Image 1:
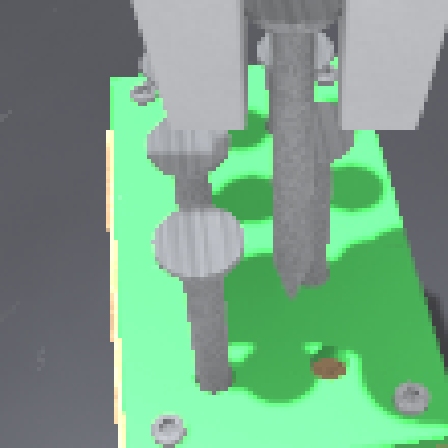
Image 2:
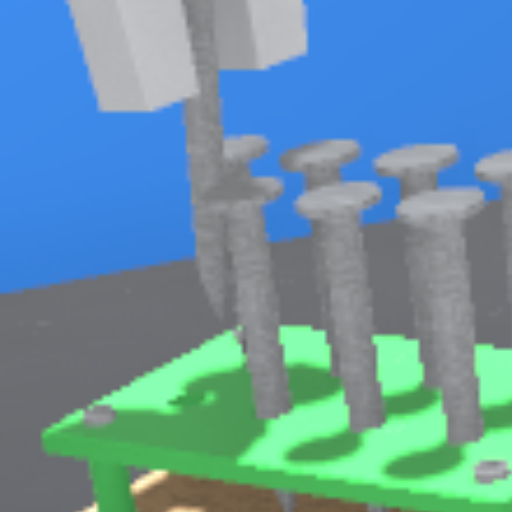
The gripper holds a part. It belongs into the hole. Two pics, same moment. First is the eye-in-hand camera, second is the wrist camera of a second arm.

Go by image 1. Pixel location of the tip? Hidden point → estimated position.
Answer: (291, 298)
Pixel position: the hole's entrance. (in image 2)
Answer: (187, 400)
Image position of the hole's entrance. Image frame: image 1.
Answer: (329, 362)
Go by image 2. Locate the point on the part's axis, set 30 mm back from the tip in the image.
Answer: (199, 72)
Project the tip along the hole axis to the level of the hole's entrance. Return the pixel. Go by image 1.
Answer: (291, 342)
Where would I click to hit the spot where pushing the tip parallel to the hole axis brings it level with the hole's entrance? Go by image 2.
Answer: (231, 391)
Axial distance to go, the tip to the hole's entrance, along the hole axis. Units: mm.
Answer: 9.6 mm
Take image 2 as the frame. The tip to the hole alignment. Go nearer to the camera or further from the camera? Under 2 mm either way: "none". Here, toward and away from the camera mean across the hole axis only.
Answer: none
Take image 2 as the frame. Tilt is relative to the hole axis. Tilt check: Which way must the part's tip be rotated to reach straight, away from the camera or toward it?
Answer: The tip must be rotated 5.5° toward the camera.
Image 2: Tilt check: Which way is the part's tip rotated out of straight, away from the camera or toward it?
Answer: The tip is rotated 5.5° away from the camera.
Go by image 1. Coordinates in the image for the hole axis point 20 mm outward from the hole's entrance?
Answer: (335, 265)
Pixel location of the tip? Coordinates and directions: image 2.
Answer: (219, 316)
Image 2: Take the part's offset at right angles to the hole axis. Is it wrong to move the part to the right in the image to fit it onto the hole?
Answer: Yes
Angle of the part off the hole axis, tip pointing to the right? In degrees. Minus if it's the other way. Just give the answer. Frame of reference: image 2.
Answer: -4.0
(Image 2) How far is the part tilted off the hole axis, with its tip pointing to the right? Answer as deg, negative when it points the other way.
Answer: -4.0
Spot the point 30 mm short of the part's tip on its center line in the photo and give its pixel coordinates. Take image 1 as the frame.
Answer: (292, 94)
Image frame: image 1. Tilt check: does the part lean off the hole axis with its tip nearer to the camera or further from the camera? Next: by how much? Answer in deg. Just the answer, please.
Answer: Nearer, 6.8°
